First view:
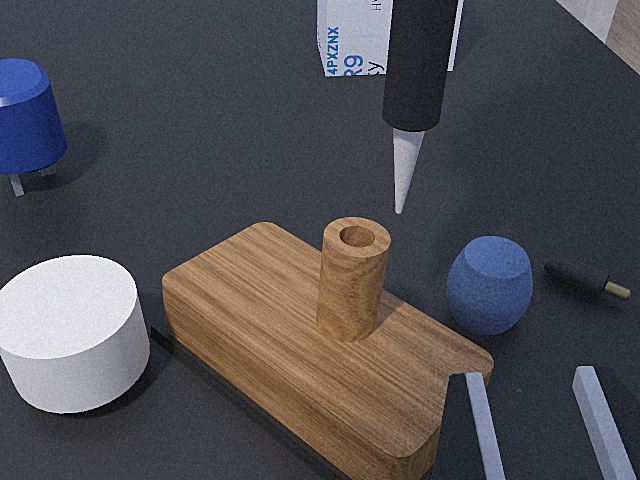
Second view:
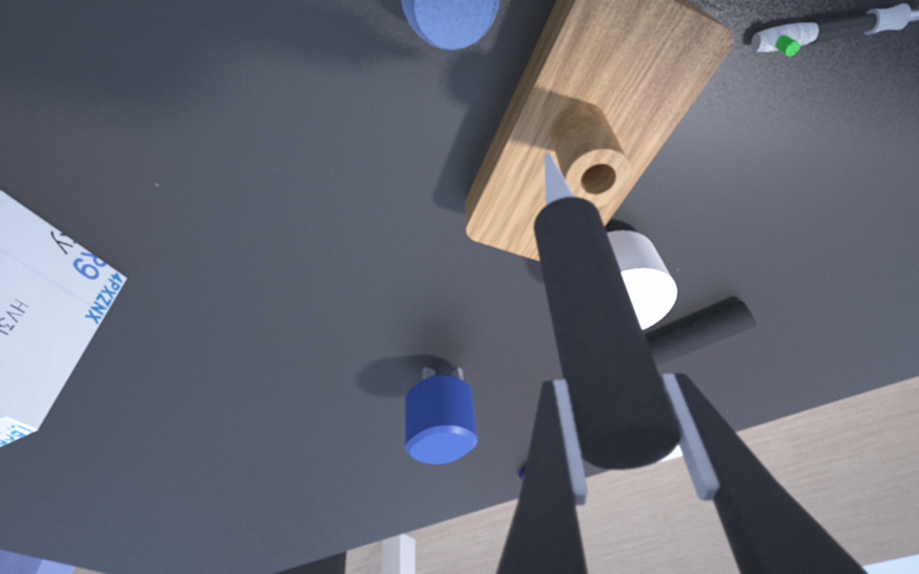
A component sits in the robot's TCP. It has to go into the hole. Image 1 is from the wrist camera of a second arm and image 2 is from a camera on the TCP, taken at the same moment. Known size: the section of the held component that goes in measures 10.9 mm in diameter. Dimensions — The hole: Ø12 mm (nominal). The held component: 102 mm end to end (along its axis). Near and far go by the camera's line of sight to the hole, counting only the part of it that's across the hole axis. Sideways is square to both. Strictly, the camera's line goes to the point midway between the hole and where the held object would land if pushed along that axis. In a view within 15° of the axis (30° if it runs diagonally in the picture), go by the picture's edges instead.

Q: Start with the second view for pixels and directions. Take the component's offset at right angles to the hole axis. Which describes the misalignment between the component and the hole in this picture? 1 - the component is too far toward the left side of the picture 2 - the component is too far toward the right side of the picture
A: 1
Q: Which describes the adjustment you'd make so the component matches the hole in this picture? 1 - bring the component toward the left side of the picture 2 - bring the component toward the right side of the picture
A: 2
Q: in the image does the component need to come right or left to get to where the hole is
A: right
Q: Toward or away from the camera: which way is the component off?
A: Toward the camera
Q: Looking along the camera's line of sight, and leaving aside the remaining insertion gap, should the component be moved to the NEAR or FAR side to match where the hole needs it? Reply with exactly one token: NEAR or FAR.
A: FAR
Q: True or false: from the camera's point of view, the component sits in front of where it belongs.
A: True
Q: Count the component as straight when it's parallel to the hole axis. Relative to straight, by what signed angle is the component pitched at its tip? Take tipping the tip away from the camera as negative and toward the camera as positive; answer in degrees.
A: +2.3°
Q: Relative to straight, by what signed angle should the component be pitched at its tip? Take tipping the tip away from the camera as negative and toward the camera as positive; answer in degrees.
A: -2.3°
